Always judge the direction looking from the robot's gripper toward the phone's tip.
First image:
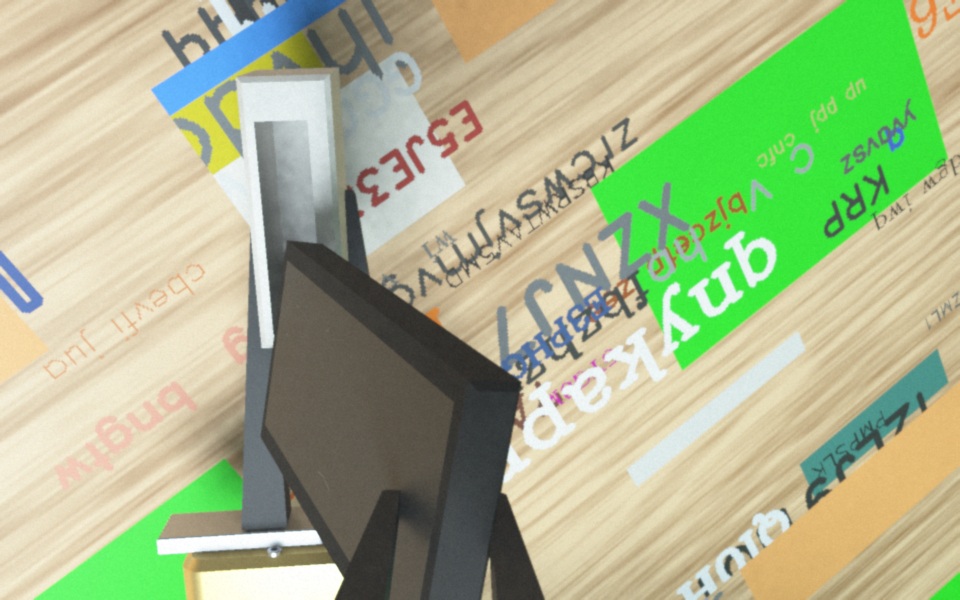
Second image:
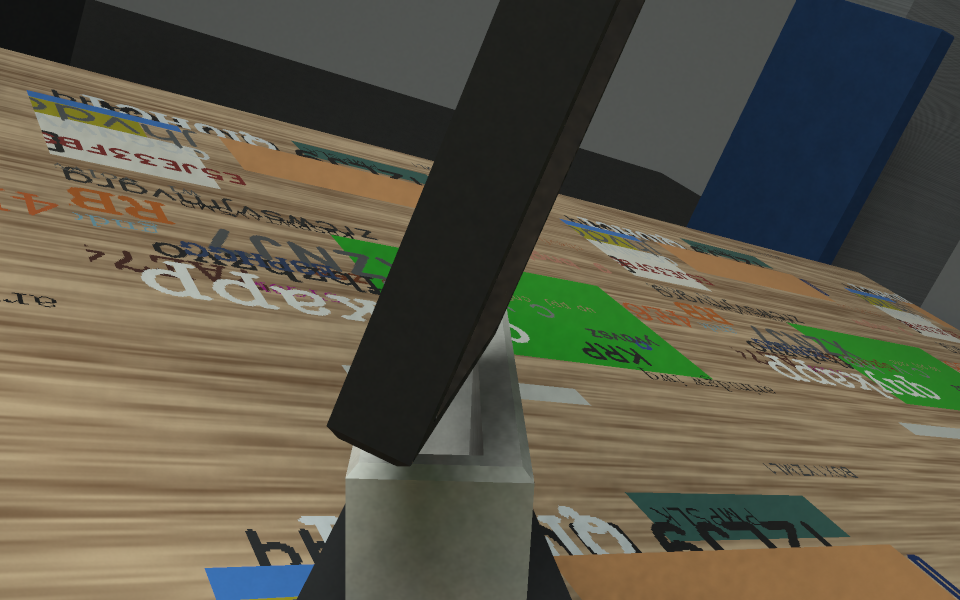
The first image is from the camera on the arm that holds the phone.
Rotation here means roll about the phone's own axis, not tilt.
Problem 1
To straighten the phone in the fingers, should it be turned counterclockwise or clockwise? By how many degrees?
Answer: counterclockwise, 8.2°

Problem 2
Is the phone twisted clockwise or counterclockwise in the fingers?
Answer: clockwise
